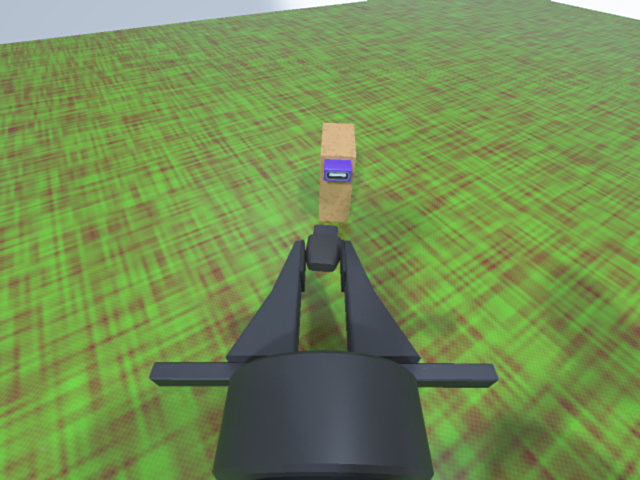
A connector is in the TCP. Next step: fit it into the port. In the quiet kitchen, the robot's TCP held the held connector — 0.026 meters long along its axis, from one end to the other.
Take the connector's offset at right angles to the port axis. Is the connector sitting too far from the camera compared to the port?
Yes
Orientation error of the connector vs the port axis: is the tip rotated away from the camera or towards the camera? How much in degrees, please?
1° away
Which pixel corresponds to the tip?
x=326, y=228
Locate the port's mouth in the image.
x=337, y=175
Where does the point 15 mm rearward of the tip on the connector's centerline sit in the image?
x=323, y=249
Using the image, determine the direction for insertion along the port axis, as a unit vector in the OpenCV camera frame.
[0.04, -0.74, 0.67]
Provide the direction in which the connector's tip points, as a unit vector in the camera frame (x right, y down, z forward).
[0.10, -0.72, 0.68]
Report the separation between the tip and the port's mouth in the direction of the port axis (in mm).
40.8
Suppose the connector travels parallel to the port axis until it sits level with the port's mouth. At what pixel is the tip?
x=328, y=179
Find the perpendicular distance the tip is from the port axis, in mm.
6.2
